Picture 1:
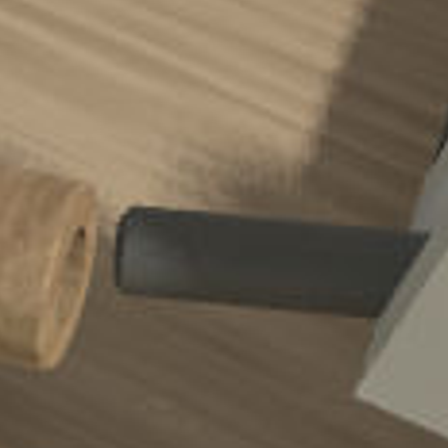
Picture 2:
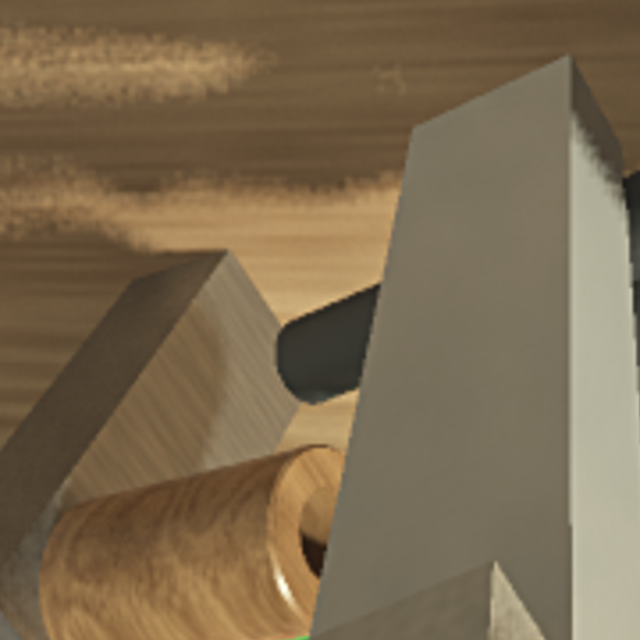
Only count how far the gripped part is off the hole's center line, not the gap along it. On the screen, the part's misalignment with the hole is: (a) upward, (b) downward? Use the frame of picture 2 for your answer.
(a) upward
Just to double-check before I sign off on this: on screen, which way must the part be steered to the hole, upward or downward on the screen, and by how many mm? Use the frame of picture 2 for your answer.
Downward, 15 mm
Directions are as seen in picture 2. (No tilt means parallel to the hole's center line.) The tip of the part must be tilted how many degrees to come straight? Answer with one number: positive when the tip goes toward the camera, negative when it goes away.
+6.3°
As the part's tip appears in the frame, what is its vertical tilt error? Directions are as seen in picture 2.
Tip tilted down
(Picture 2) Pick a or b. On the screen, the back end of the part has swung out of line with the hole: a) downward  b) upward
b
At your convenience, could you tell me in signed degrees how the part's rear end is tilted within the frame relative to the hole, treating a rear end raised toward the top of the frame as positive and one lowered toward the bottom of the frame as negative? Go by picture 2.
+4.6°
